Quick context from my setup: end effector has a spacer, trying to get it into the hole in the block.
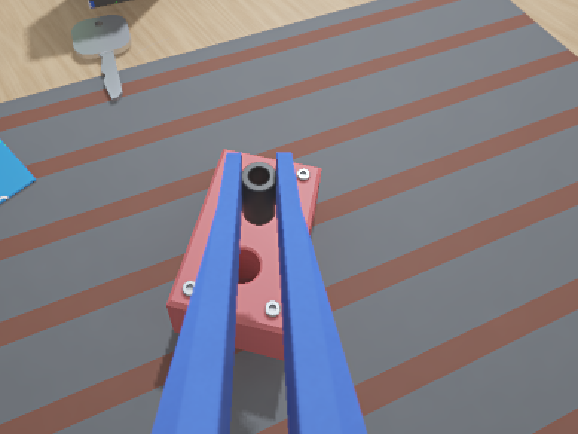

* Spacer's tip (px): (259, 211)
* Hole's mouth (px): (241, 265)
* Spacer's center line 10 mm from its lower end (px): (259, 189)
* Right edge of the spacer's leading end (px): (275, 210)
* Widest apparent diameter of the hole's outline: 37 px
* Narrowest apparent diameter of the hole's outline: 35 px
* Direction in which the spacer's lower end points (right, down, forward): [0.00, 0.69, 0.73]
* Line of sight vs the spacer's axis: 31°
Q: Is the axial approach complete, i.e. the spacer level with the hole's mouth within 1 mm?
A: No
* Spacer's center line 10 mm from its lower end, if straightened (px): (259, 189)
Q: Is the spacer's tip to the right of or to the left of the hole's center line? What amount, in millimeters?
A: Right, 5.2 mm
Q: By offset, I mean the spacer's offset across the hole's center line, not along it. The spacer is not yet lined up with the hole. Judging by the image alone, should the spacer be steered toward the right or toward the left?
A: Toward the left
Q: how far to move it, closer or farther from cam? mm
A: closer, 1.8 mm
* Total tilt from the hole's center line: 0°
